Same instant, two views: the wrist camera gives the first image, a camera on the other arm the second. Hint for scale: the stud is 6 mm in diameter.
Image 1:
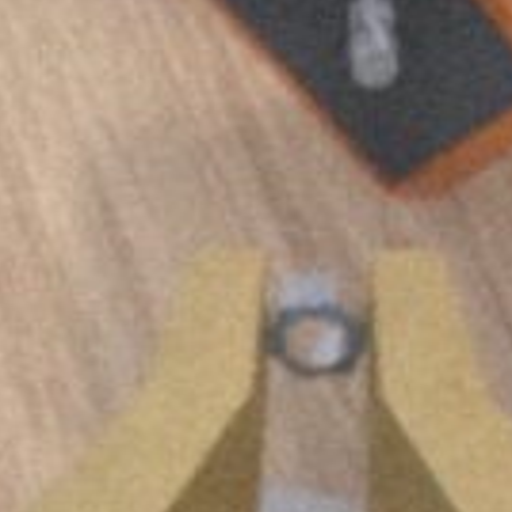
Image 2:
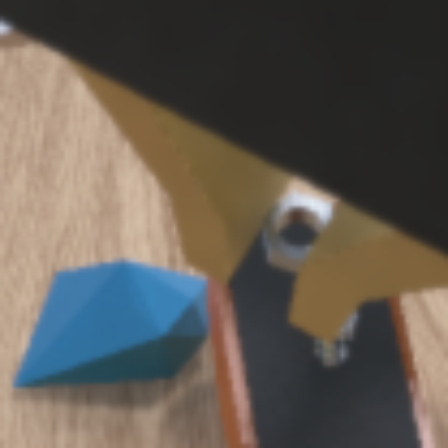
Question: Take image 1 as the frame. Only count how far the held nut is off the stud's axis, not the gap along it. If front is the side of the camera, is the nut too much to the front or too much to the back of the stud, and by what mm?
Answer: Too much to the back, 8 mm.
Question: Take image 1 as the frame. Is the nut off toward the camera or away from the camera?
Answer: away from the camera
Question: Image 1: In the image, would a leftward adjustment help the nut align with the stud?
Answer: No
